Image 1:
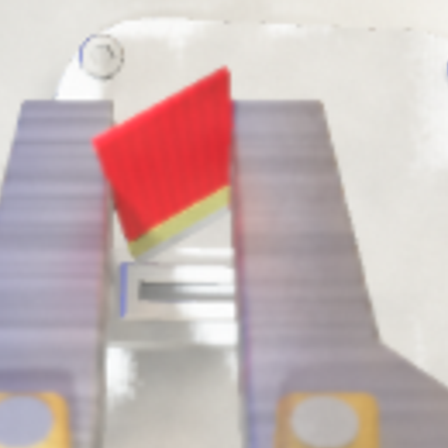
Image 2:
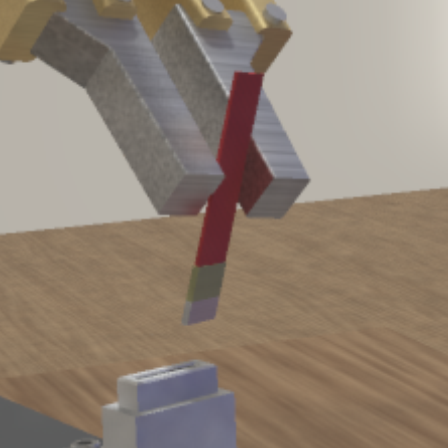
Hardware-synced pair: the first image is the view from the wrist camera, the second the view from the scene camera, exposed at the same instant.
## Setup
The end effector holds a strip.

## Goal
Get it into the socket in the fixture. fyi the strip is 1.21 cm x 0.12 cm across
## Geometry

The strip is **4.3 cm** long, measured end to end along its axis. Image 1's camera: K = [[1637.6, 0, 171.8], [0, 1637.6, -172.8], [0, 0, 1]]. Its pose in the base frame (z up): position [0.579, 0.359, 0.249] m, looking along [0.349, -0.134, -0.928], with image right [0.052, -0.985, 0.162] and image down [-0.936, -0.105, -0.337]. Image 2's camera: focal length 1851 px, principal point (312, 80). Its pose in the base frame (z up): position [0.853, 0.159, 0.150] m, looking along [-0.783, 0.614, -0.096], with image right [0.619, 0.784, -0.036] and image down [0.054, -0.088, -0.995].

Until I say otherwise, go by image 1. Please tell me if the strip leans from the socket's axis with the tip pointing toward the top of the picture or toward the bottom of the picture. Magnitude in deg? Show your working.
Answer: Tip at (185, 232)
30 mm back along its center line: (170, 151)
If it were straight, that would be at (245, 194)
The difference has a component of 42.8 px toward the top of the picture
At about 11.87 px/mm, that's 42.8 / 11.87 = 3.6 mm
Its back end leans asin(3.6 / 30) = 7° that way, so its tip points toward the bottom of the picture
Answer: Down, 7°

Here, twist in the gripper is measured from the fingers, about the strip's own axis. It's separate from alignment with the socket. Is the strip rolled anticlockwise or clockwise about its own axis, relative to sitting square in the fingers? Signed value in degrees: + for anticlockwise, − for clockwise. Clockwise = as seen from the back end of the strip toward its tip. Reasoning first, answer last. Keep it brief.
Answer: Across its tip, its midline runs from (133, 262) to (236, 202)
Square in the fingers, that would run from (126, 233) to (244, 231)
So it's rolled about 29° anticlockwise
Answer: 29

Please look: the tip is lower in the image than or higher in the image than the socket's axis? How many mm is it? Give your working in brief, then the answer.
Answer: Tip at (185, 232), socket at (200, 291)
Gap along the axis ≈ 8.8 mm
Pushed straight in, it lands at (171, 241)
Its miss has a component of 50.0 px toward the top of the picture
Scale that way ≈ 9.68 px/mm
Offset = 50.0 / 9.68 = 5.2 mm
Answer: Higher, 5.2 mm

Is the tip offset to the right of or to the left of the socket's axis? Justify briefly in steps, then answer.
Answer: Tip at (185, 232), socket at (200, 291)
Gap along the axis ≈ 8.8 mm
Pushed straight in, it lands at (171, 241)
Its miss has a component of 28.5 px to the left
Scale that way ≈ 9.26 px/mm
Offset = 28.5 / 9.26 = 3.1 mm
Answer: Left

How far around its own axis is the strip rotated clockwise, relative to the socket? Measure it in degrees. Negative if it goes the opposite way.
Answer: -29

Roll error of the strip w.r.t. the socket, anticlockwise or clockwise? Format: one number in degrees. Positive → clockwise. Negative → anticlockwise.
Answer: -29

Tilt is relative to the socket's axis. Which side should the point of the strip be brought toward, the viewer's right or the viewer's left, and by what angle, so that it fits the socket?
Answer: The viewer's left, 12°
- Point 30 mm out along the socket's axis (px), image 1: (260, 266)
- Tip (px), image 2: (198, 321)
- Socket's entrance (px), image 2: (167, 370)
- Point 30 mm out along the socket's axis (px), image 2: (159, 196)
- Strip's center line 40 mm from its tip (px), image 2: (246, 89)
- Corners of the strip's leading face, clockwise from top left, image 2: (180, 324), (208, 316), (214, 318), (187, 325)
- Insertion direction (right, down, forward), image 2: [0.04, 0.99, 0.10]
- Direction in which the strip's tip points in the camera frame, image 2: [-0.20, 0.98, 0.05]
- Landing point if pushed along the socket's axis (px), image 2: (200, 372)
